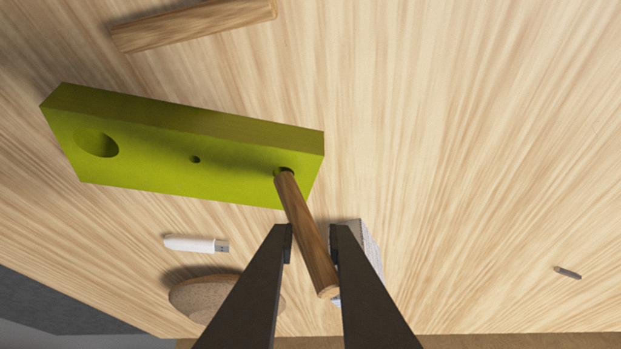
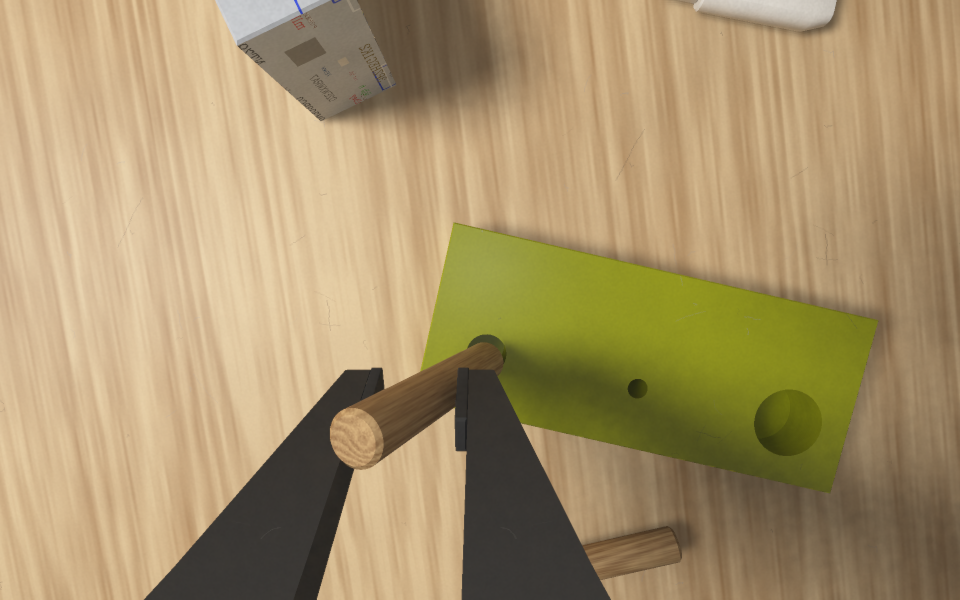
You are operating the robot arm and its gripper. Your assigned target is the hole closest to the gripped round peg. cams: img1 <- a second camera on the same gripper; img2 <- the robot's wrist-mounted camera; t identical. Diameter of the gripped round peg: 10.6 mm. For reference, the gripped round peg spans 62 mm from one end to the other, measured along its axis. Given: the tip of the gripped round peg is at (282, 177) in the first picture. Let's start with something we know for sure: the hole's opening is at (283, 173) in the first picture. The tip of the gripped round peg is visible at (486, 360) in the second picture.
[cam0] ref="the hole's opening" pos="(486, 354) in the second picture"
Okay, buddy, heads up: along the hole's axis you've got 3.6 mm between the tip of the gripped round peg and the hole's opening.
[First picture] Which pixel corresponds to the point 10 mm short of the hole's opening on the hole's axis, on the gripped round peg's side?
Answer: (282, 189)
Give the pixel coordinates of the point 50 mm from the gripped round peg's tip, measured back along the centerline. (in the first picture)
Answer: (319, 264)
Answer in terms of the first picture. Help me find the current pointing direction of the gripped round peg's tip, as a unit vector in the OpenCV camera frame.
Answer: [-0.35, -0.68, 0.64]
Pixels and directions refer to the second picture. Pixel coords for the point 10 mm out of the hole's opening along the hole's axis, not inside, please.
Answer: (486, 360)
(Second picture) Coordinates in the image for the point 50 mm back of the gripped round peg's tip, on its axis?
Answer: (391, 417)
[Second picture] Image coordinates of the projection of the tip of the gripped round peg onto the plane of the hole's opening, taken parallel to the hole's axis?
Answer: (486, 358)
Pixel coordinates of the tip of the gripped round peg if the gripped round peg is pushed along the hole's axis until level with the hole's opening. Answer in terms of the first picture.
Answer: (283, 172)
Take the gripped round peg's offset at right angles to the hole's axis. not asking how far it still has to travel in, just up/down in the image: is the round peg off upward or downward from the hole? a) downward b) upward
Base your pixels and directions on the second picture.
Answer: a
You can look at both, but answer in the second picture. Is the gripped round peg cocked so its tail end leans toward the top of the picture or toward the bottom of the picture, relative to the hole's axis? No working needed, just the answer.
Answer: Down
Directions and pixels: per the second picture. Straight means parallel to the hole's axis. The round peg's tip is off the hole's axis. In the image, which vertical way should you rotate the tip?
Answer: Down
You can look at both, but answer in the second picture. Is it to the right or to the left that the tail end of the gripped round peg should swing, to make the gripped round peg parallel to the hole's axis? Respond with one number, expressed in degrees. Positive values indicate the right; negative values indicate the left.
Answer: 21
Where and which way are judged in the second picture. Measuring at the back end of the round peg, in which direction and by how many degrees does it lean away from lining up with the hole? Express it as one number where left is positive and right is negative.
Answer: +21°
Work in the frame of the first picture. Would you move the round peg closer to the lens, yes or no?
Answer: No
